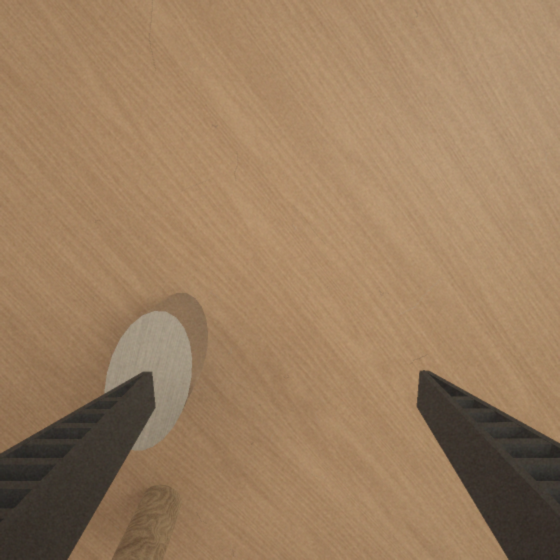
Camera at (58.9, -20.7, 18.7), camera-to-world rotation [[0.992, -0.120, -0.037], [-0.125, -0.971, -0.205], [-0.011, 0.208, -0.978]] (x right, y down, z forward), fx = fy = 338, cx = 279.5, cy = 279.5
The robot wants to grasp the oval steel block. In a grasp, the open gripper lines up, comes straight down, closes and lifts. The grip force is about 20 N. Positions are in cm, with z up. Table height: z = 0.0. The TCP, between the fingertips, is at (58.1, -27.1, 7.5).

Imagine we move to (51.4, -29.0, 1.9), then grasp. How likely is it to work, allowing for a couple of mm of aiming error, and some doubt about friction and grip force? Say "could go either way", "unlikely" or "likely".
likely

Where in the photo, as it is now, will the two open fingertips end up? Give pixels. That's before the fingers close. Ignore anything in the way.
(79, 380) and (254, 379)

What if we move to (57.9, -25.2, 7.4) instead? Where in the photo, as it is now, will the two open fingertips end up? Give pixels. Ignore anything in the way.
(137, 340) and (408, 338)

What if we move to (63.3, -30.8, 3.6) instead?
(300, 405) and (496, 405)

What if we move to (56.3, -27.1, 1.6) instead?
(162, 335) and (341, 334)
